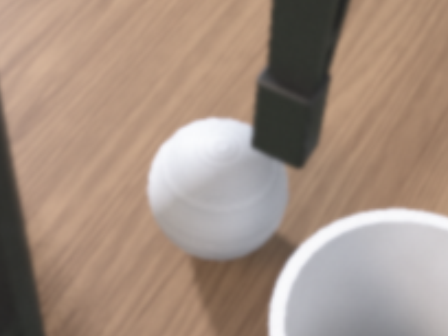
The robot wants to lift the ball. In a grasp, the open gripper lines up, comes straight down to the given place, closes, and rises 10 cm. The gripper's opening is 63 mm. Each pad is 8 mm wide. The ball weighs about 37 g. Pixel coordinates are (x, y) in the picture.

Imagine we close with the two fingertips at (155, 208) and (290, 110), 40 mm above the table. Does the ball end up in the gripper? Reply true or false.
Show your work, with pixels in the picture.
Way in: clear.
The fingers overlap it by 9 mm from their tips.
They meet a corner or a slope.
That's too steep for friction to hold.
Answer: false
